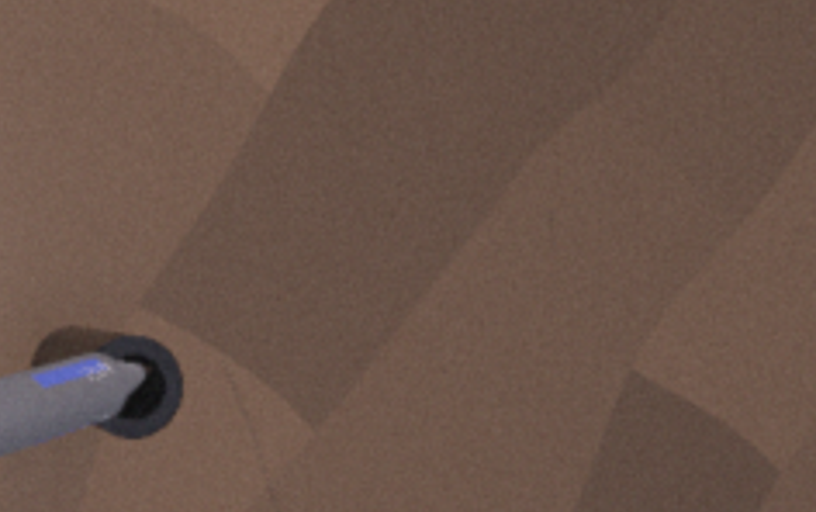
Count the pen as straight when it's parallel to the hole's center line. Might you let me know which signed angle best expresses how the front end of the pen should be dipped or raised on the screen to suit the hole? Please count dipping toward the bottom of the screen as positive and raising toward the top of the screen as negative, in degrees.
+5°

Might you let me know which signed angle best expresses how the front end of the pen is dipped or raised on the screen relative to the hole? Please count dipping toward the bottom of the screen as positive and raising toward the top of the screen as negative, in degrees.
-5°

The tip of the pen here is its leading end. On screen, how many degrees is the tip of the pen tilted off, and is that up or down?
5°, up

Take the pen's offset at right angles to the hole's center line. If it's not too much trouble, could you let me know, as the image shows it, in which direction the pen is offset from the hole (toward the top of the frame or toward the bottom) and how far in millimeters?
Toward the top of the frame, 3 mm

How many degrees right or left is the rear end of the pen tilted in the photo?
35° left.

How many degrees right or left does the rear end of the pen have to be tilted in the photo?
35° right.
